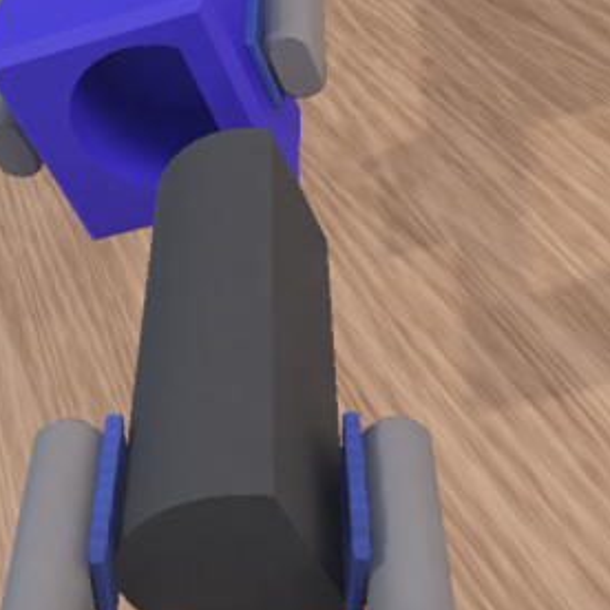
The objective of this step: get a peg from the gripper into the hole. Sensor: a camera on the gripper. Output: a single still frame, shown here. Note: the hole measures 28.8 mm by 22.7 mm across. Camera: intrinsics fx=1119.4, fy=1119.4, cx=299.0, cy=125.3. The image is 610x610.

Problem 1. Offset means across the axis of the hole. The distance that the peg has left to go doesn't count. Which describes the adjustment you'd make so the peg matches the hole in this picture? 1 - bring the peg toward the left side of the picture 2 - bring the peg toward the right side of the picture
1
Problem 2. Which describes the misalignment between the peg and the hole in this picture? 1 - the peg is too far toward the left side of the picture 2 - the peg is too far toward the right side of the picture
2
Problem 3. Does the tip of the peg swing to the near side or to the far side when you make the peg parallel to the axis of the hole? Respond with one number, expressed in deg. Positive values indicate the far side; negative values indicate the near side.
-1
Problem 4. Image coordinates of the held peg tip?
(250, 202)
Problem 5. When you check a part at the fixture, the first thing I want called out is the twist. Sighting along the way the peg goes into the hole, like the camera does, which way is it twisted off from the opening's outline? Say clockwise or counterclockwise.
counterclockwise
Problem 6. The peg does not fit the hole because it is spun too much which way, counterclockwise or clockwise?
counterclockwise
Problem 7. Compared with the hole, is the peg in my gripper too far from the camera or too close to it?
It's too far from the camera.
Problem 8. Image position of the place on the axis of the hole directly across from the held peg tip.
(148, 182)
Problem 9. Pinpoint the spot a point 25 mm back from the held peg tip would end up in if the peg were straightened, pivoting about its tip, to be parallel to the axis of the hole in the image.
(241, 328)
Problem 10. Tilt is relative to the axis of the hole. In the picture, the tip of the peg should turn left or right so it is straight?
right
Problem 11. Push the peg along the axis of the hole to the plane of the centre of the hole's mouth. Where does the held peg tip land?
(255, 138)
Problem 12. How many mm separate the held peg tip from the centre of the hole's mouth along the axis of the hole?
15.2 mm
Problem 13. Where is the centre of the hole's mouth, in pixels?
(159, 119)
